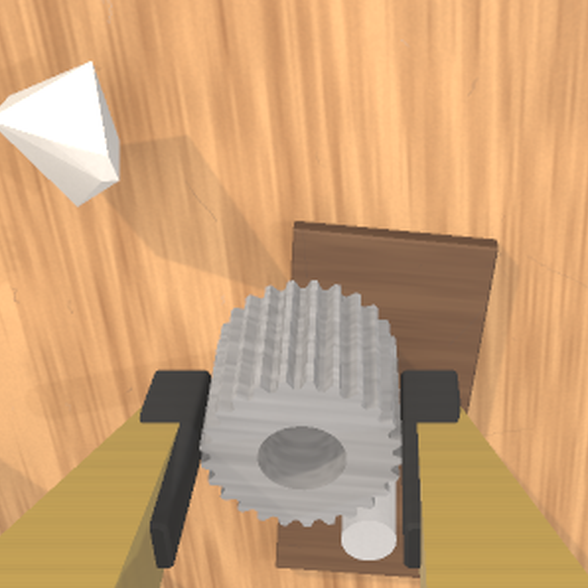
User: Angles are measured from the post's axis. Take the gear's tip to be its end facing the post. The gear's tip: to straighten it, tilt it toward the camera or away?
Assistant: Away, by 5°.
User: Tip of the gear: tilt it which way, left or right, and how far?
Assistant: 2° to the right
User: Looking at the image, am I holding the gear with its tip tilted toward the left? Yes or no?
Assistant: Yes
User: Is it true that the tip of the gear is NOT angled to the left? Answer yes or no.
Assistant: no
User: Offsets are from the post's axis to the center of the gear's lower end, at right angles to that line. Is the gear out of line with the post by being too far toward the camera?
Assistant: Yes
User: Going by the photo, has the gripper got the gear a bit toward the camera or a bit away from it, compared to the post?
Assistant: A bit toward the camera, 39.3 mm.
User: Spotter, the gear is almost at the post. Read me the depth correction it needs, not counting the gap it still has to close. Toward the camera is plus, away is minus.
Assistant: -39.3 mm
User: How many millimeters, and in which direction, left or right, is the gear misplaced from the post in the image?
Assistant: 11.5 mm, left
